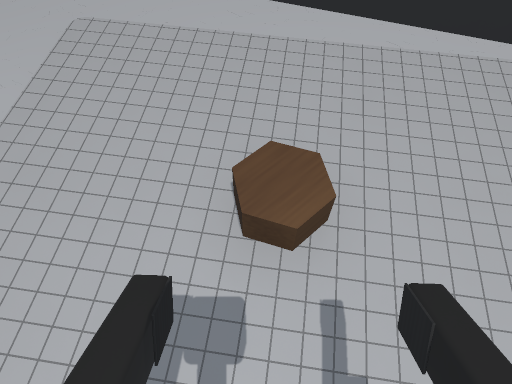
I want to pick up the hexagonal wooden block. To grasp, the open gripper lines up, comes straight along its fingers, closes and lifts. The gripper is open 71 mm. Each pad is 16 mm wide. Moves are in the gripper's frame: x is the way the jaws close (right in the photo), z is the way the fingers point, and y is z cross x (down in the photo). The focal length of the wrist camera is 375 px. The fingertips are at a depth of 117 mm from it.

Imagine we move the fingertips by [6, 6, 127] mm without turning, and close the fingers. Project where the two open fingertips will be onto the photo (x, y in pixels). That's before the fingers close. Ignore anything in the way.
[226, 194] and [337, 198]

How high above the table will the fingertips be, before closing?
17 mm

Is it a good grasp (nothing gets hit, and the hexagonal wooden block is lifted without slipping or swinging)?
Yes.
